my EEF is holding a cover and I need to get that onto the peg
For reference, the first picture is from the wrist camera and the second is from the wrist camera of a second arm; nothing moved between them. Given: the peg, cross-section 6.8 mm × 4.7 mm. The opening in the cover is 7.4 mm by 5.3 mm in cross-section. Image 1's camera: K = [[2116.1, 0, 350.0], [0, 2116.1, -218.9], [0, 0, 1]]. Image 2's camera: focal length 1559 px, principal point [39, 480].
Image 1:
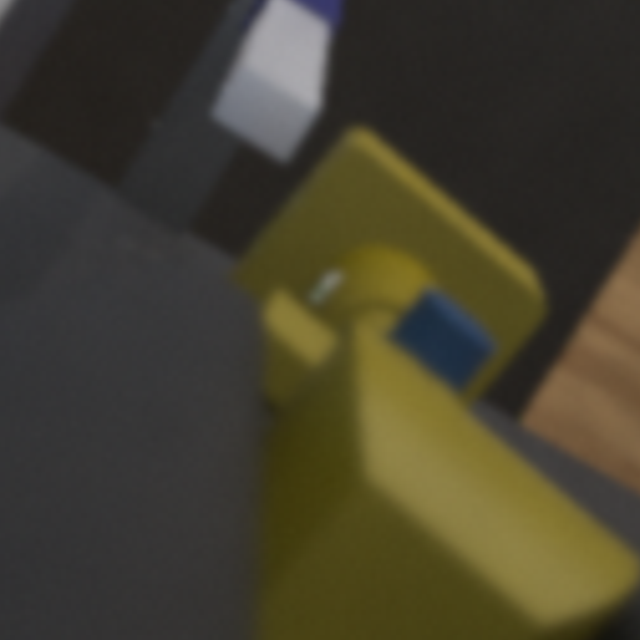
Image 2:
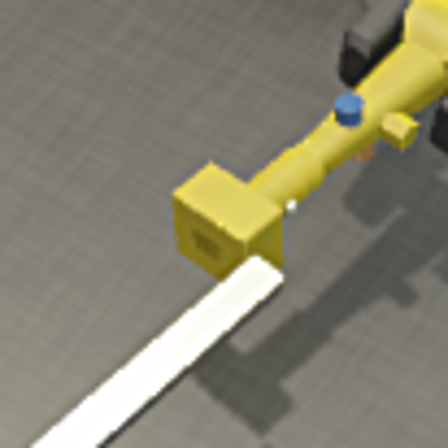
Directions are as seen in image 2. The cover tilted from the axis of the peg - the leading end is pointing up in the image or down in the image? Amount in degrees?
1° up
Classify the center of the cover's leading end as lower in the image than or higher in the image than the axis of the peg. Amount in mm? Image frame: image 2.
10.9 mm higher
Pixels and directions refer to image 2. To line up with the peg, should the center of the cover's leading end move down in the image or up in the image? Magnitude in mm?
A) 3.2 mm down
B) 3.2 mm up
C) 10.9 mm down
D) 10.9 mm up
C
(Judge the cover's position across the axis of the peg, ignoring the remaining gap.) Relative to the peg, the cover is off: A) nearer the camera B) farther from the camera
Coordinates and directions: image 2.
B
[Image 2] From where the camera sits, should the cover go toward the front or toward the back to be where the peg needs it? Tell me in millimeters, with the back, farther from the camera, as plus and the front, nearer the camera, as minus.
-11.4 mm
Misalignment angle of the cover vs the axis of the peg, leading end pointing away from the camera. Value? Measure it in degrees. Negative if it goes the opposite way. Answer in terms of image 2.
1
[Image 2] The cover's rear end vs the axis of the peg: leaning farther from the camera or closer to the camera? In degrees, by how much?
1° closer
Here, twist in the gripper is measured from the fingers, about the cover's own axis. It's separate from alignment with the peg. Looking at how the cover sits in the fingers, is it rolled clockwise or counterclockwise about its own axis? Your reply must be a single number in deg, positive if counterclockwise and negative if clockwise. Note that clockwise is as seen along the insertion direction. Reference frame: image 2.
-8
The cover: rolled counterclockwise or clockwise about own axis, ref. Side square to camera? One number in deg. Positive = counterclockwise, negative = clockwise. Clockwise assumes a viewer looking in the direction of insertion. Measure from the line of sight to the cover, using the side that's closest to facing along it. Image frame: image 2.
-32
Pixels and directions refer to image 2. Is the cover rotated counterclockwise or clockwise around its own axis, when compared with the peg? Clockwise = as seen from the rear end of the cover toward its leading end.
Clockwise
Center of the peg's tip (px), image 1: [264, 113]
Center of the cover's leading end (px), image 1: [379, 282]
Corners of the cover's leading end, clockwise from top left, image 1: [355, 121], [541, 278], [402, 445], [216, 287]
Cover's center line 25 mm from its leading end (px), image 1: [380, 359]
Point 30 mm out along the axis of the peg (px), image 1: [244, 183]
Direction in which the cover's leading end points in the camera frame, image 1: [0.01, 0.04, 1.00]
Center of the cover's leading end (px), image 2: [208, 247]
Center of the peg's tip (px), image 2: [268, 274]
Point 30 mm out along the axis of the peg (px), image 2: [376, 179]
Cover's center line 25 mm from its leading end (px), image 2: [300, 171]
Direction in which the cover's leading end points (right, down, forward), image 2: [-0.73, 0.62, -0.28]
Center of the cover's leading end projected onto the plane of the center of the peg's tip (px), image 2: [206, 248]
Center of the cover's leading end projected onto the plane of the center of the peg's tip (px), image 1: [379, 281]
